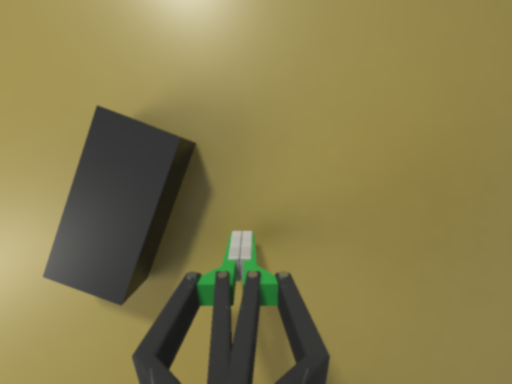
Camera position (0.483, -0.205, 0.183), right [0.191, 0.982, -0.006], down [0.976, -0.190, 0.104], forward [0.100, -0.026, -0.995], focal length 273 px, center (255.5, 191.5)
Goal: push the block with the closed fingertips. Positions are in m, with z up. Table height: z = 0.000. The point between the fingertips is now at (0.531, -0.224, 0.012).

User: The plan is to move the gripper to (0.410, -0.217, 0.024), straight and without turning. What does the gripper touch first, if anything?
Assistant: Nothing

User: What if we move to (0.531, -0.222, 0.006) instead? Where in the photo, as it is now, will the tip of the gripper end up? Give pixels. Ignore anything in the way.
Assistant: (246, 238)
